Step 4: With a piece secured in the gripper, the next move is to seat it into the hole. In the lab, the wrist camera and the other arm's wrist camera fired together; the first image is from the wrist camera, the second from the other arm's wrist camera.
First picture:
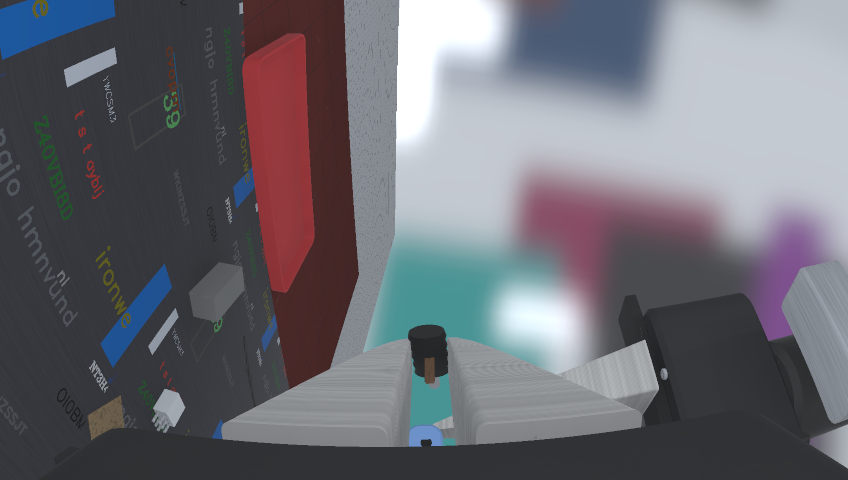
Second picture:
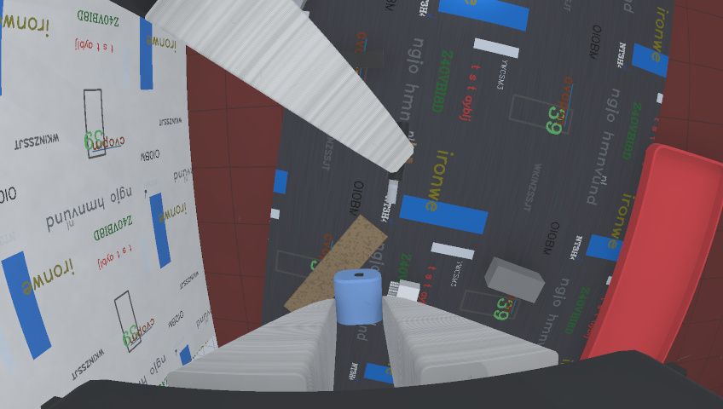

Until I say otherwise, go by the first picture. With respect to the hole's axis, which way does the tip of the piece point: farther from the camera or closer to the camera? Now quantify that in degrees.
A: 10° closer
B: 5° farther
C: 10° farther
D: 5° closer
A

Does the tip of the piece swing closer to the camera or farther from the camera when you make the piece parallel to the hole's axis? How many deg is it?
Farther, 10°

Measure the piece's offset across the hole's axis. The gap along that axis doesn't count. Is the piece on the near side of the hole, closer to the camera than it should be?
No

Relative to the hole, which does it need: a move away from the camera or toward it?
toward
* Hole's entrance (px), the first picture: (426, 442)
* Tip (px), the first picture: (434, 384)
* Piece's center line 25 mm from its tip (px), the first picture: (427, 340)
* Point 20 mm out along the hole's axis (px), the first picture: (423, 426)
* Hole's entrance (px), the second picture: (359, 274)
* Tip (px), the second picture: (391, 203)
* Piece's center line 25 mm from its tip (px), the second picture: (400, 136)
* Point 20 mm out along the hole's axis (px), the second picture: (357, 225)
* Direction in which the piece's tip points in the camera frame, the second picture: [-0.13, 0.99, 0.09]
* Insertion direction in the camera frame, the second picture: [0.05, 0.99, 0.15]
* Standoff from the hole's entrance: 0.028 m
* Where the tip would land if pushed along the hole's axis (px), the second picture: (394, 276)
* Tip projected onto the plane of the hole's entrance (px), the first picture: (436, 412)

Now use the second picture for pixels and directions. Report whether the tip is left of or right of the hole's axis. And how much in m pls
Right, 0.013 m

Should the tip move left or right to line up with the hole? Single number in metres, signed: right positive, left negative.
-0.013

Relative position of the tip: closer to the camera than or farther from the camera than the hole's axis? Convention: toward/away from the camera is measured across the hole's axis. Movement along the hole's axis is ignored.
Closer

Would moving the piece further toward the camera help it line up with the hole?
No
